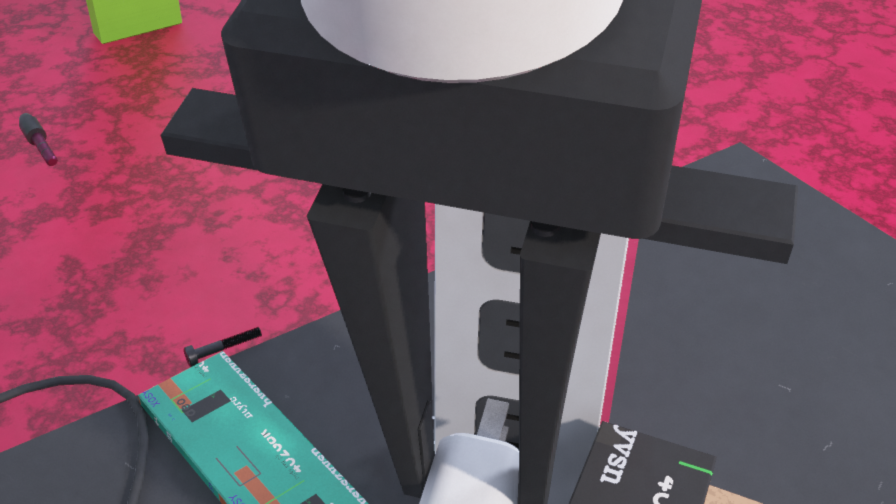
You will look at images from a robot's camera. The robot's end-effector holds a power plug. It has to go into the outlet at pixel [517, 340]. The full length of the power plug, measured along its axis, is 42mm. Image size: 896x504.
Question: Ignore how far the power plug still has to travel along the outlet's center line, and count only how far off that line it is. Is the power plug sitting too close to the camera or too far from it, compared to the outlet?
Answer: Too far

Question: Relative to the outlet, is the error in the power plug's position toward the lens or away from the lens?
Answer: Away from the lens

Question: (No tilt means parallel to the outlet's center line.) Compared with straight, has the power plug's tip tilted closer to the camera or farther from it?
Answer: Closer to the camera.

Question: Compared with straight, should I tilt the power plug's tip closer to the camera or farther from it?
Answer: Farther from the camera.

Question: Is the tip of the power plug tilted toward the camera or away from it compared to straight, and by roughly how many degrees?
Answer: Toward the camera, 10.1°
